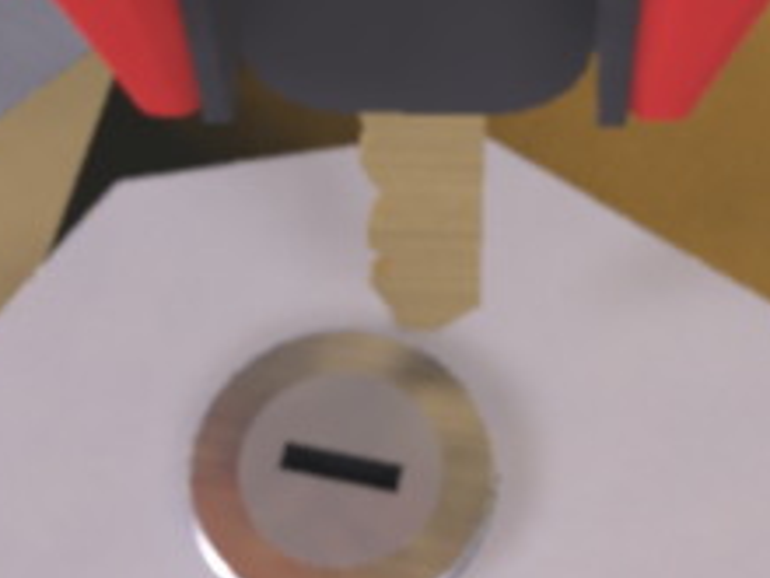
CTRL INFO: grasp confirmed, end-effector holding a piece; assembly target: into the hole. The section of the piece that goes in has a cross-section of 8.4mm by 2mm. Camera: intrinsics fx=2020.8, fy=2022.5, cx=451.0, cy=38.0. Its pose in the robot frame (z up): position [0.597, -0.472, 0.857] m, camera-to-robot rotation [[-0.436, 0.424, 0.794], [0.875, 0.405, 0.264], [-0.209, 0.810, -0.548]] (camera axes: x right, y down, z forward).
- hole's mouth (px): (340, 467)
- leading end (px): (420, 318)
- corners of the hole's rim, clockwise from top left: (285, 440), (404, 464), (397, 494), (277, 469)
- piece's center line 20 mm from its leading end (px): (418, 136)
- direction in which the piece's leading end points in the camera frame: [0.00, 0.68, 0.73]
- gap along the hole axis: 5 mm
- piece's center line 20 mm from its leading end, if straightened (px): (417, 176)
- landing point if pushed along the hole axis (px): (421, 346)

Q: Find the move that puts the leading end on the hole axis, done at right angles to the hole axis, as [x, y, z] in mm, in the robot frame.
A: [1.6, -3.2, 10.2]

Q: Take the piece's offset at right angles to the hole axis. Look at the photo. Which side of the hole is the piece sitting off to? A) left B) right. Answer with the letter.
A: B

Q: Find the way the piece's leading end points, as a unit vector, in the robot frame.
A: [0.87, 0.47, 0.15]

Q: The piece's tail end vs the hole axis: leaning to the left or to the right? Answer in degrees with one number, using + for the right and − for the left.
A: 0.9

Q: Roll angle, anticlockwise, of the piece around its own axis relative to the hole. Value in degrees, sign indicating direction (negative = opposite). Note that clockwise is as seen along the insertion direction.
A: 10.9

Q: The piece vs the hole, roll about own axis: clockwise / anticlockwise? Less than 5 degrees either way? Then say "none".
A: anticlockwise

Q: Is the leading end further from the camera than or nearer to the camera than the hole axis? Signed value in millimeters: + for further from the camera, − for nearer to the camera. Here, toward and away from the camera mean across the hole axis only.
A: 9

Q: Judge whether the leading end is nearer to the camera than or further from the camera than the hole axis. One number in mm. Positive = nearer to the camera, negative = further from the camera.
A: -9

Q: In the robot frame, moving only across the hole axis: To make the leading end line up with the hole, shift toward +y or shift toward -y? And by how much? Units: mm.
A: 3 mm -y

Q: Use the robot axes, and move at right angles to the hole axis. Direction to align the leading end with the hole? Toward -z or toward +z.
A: +z

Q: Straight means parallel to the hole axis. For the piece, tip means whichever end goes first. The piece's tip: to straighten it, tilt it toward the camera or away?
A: Away, by 8.9°.

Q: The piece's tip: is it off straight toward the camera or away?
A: Toward, by 8.9°.
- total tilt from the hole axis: 9.0 degrees
